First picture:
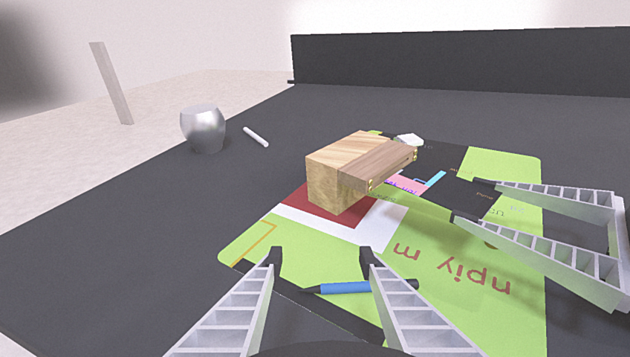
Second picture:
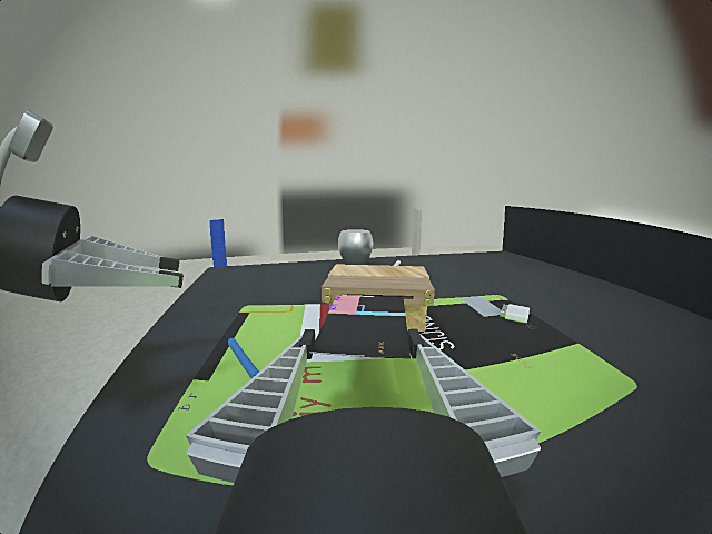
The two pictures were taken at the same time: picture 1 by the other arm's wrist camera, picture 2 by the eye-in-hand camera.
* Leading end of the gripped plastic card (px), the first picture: (399,170)
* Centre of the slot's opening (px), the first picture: (394,167)
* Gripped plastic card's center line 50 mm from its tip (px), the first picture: (448,189)
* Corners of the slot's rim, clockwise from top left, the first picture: (379,177), (408,157), (408,159), (379,179)
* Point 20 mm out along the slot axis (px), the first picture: (412,173)
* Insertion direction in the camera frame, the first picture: [-0.71, -0.32, 0.62]
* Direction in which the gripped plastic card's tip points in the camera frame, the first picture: [-0.71, -0.36, 0.61]
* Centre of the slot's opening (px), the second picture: (380,296)
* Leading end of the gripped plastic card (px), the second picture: (369,296)
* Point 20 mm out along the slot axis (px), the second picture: (379,305)
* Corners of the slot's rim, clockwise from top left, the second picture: (347,293), (413,295), (412,299), (347,297)
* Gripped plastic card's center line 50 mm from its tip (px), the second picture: (364,325)
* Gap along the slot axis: 10 mm
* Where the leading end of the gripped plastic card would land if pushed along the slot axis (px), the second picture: (370,292)
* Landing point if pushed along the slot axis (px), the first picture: (390,167)

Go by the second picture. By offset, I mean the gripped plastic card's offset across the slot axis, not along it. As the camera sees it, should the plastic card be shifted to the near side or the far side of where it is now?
the far side

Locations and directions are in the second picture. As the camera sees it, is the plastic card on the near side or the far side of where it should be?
the near side

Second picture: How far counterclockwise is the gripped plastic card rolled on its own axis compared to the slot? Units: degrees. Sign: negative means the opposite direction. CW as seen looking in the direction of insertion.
0

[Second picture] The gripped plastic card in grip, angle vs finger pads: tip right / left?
Right

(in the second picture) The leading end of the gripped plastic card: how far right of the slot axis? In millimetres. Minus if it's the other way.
-8

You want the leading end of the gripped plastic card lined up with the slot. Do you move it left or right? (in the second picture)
Right

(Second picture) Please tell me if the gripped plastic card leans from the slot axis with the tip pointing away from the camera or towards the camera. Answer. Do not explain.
Towards

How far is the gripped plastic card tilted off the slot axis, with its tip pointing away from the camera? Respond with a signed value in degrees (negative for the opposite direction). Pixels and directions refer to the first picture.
-1
